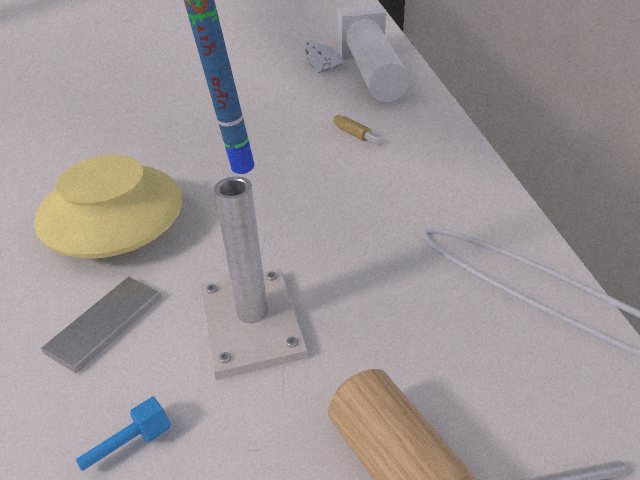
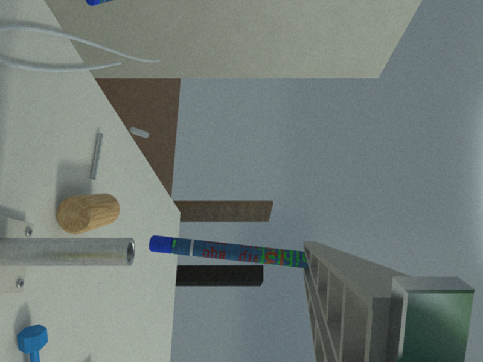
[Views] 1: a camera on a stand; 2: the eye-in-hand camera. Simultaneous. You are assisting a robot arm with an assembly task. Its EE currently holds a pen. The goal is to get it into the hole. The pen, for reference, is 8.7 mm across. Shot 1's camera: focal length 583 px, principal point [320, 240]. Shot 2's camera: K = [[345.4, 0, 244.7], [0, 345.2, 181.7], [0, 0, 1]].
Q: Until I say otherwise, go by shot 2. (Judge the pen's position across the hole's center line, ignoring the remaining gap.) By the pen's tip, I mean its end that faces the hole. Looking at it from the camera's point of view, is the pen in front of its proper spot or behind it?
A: behind
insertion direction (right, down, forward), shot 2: [-1.00, 0.00, 0.00]
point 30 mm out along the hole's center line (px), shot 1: [221, 115]
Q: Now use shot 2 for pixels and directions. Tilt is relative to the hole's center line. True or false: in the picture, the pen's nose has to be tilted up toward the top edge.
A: False
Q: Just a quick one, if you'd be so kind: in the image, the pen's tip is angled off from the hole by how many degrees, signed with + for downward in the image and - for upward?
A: -6°
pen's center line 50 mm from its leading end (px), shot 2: [245, 253]
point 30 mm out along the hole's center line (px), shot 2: [189, 251]
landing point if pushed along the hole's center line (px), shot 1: [246, 188]
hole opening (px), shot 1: [233, 187]
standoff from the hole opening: 9 mm
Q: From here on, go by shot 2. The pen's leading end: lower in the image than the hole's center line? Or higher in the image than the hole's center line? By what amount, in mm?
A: higher, 4 mm
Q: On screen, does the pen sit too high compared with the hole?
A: Yes
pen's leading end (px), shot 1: [243, 168]
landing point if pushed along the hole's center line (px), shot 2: [133, 243]
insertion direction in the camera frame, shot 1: [0.03, 0.76, 0.65]
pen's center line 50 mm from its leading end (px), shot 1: [209, 39]
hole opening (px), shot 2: [130, 251]
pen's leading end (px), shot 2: [150, 243]
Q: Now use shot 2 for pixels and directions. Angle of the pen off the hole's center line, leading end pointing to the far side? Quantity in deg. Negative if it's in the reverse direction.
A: -2
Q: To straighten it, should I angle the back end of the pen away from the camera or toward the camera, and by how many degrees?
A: Toward the camera, 2 degrees
